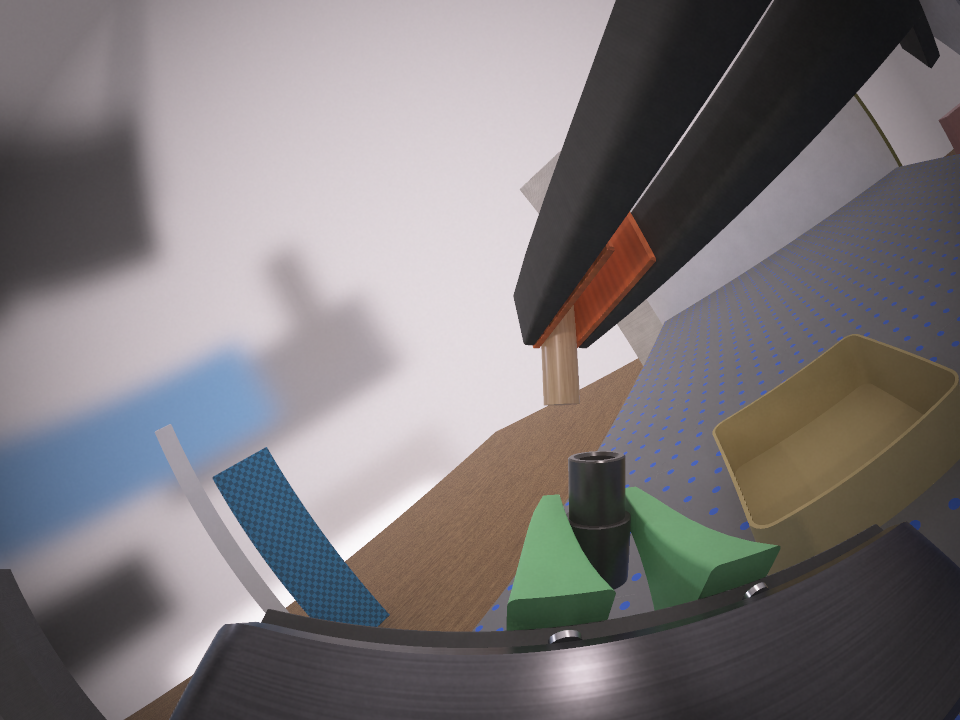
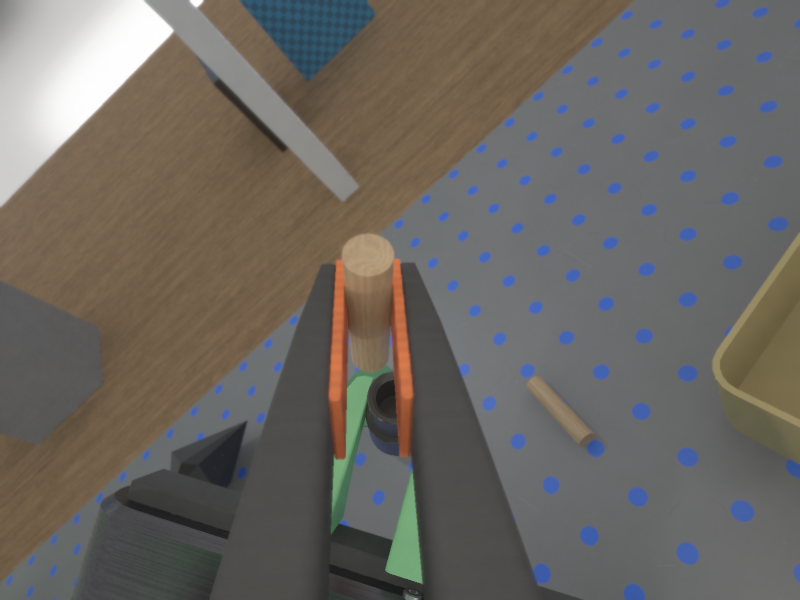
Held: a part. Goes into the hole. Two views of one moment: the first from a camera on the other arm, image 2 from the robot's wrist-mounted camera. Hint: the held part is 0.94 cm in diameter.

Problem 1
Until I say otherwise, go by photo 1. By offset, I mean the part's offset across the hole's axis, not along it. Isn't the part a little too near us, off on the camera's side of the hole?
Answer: No
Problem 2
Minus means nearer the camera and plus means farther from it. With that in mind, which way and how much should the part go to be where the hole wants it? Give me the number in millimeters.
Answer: -3.0 mm
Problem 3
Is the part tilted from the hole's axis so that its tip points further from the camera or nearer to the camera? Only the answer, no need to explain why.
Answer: nearer
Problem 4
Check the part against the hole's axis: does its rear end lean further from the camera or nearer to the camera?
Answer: further
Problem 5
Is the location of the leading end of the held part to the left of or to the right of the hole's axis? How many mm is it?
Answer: left, 8.3 mm
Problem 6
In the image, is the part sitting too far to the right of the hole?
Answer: No
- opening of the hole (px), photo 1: (596, 455)
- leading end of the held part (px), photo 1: (561, 404)
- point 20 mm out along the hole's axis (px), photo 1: (593, 374)
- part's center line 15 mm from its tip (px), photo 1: (559, 346)
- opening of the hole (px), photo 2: (394, 396)
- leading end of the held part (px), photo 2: (370, 354)
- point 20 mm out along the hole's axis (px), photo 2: (392, 371)
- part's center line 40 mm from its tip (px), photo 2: (368, 262)
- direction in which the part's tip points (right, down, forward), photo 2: [-0.04, 0.51, 0.86]
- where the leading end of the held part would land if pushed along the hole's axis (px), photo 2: (373, 372)
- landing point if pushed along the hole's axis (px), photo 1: (563, 455)
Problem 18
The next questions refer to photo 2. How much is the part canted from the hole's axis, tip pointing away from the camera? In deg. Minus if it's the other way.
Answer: -3
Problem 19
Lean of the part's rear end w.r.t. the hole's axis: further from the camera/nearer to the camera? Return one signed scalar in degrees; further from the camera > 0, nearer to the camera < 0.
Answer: 3
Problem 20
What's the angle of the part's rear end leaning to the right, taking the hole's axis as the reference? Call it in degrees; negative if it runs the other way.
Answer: 3
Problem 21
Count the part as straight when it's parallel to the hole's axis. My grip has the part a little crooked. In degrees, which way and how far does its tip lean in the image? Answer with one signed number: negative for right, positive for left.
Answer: 3°
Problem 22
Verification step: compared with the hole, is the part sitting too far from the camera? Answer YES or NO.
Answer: YES
